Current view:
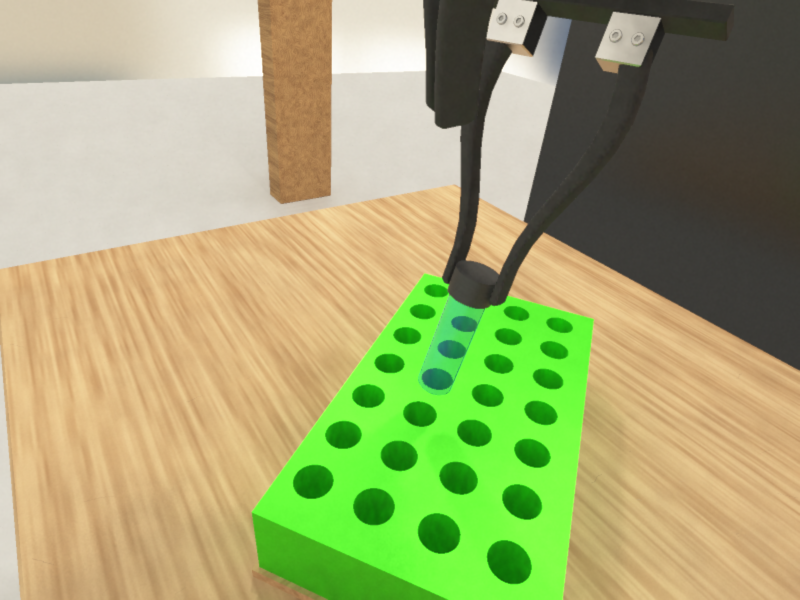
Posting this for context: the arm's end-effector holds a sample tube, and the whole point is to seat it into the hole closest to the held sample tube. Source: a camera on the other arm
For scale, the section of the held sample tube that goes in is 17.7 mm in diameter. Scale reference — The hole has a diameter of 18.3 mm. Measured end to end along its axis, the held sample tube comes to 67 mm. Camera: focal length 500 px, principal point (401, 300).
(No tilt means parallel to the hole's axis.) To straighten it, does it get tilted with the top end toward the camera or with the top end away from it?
Top toward

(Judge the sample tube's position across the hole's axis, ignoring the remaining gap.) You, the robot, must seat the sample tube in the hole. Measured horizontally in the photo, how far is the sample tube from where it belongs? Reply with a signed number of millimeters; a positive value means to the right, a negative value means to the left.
+4.9 mm

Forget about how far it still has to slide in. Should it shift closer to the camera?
Yes

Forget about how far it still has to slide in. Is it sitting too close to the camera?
No

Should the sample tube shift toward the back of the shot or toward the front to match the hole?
Toward the front

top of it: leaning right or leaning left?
right

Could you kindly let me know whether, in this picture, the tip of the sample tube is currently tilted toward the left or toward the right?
The tip is tilted toward the left.

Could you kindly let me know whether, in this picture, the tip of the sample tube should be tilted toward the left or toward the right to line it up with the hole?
The tip should be tilted toward the right.
